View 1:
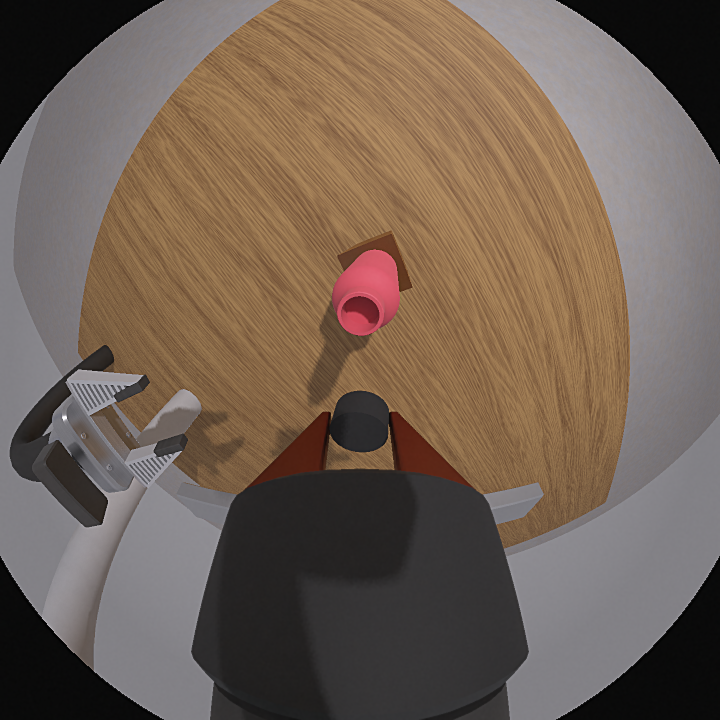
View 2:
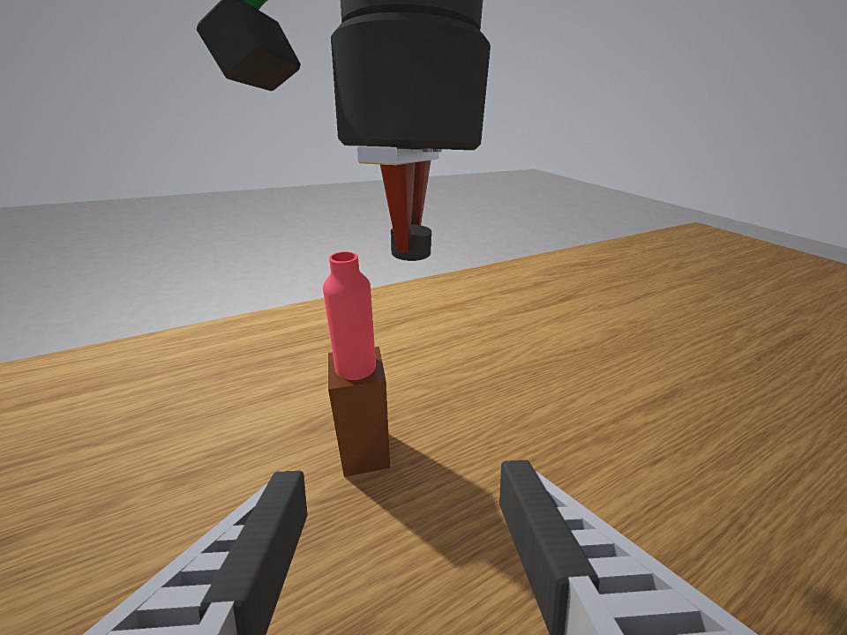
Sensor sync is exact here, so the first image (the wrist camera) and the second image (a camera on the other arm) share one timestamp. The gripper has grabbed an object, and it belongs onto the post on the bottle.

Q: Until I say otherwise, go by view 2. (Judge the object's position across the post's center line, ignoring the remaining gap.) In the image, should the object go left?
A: Yes
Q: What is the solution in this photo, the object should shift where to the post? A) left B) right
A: A
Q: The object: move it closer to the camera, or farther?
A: Farther
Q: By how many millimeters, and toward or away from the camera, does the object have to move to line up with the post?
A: 11.5 mm away from the camera.
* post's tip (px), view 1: [360, 314]
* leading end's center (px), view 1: [362, 411]
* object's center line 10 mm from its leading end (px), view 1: [359, 427]
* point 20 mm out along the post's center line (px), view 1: [352, 337]
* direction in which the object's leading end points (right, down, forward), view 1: [0.12, -0.51, 0.85]
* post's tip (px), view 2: [343, 256]
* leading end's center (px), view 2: [411, 253]
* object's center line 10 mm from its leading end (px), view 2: [411, 236]
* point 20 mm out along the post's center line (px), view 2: [340, 225]
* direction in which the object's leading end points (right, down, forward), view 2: [-0.03, 0.83, 0.55]
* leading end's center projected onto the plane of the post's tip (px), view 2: [411, 262]
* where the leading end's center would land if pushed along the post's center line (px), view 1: [363, 402]
